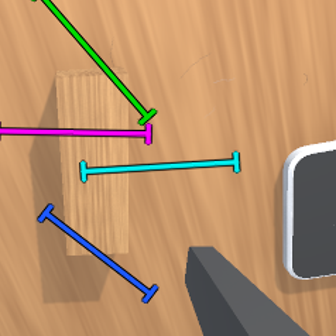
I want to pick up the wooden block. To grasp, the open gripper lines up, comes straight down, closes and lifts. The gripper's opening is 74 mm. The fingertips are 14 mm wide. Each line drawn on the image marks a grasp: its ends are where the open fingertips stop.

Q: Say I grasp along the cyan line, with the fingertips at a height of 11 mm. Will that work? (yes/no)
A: no
